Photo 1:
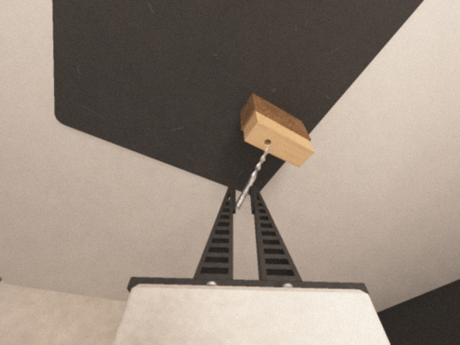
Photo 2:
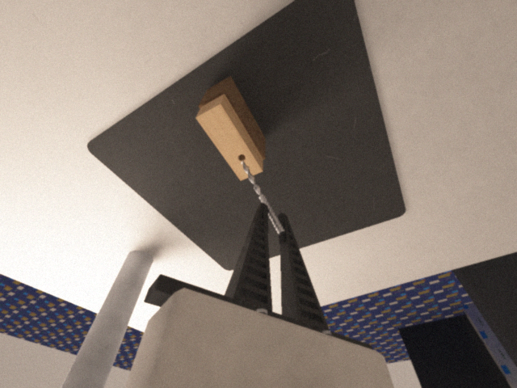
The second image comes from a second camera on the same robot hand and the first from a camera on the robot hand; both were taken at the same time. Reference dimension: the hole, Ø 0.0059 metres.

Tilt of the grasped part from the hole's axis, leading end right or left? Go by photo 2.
left

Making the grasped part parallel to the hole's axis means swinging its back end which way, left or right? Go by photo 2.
left

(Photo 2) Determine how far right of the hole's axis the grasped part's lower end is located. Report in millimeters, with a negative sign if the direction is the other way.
1

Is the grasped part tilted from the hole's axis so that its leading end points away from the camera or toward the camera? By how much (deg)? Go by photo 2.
6 degrees toward

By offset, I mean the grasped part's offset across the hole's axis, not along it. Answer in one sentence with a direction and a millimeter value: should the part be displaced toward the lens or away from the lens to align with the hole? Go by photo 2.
It should be displaced 1 mm away from the lens.

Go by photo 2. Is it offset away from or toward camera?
Toward
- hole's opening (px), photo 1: [267, 142]
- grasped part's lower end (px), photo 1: [268, 148]
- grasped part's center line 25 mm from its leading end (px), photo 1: [258, 166]
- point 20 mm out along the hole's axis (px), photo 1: [270, 155]
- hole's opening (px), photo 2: [242, 157]
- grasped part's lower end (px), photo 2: [242, 161]
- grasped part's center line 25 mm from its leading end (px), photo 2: [254, 183]
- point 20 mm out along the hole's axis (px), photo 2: [240, 172]
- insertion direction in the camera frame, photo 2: [0.01, -0.65, 0.76]
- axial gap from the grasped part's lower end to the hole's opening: 8 mm
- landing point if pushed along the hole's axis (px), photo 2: [243, 156]
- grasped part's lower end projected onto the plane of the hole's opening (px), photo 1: [267, 144]
